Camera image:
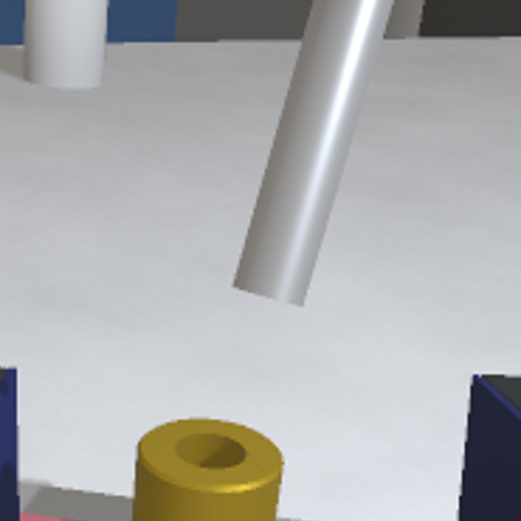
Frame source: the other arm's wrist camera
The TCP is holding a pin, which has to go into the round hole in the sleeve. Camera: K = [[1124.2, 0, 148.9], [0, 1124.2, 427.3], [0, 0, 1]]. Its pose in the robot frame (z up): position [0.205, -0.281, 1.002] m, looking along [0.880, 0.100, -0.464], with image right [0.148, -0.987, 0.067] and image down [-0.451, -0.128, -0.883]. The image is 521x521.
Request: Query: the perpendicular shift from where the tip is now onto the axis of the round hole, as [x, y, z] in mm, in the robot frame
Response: [0.5, 3.7, 0.0]
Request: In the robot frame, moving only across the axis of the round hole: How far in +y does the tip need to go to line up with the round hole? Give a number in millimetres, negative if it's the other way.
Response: 4
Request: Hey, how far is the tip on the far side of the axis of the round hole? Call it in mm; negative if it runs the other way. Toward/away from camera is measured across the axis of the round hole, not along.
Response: -1
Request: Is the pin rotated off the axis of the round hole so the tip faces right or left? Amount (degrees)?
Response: left, 10 deg
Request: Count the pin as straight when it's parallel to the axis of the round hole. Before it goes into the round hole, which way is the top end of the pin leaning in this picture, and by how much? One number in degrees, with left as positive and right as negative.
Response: -10°
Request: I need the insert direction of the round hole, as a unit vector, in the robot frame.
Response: [0.00, 0.00, -1.00]
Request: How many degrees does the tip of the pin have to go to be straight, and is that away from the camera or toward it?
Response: 19°, away from the camera
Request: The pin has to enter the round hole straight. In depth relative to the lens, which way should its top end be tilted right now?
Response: Toward the lens
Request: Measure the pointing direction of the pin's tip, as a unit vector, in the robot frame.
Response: [-0.33, 0.16, -0.93]
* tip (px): (267, 296)
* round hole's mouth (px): (210, 450)
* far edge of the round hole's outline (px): (212, 433)
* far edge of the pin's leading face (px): (264, 295)
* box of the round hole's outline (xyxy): [174, 433, 246, 468]
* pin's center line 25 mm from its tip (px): (348, 16)
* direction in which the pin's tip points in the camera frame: [-0.26, 0.95, 0.16]
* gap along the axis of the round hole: 17 mm
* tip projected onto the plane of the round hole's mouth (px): (247, 457)
